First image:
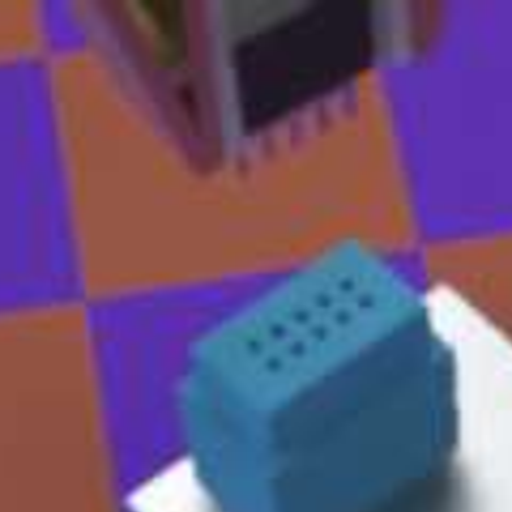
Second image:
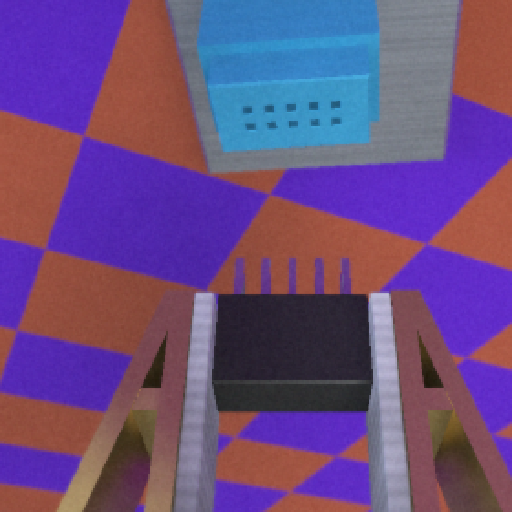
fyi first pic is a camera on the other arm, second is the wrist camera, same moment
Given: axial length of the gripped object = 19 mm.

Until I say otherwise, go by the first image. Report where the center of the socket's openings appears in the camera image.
[311, 324]
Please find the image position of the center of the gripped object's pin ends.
[288, 133]
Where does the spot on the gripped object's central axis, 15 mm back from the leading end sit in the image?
[275, 24]
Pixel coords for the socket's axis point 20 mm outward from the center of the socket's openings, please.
[296, 201]
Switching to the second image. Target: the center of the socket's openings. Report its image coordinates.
[292, 116]
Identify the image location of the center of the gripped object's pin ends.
[292, 268]
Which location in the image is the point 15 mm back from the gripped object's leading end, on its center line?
[292, 367]
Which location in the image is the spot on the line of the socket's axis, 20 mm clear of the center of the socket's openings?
[292, 211]
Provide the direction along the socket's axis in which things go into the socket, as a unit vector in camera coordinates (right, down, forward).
[0.00, -0.78, 0.63]
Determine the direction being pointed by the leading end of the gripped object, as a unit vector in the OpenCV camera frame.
[0.00, -0.78, 0.63]
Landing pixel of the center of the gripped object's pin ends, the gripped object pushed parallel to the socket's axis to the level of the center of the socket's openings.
[292, 116]
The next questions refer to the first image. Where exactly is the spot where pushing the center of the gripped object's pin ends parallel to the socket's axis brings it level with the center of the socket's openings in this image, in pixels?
[311, 324]
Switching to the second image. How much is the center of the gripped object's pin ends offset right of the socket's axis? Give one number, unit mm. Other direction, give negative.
0.0
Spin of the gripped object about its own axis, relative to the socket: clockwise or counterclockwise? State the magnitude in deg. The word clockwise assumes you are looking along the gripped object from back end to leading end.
clockwise, 5°
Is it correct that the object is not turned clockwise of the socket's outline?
No
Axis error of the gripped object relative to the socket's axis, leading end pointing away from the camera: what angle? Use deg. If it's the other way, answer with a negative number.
0
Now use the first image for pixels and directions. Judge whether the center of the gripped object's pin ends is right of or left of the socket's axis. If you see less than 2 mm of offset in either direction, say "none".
none
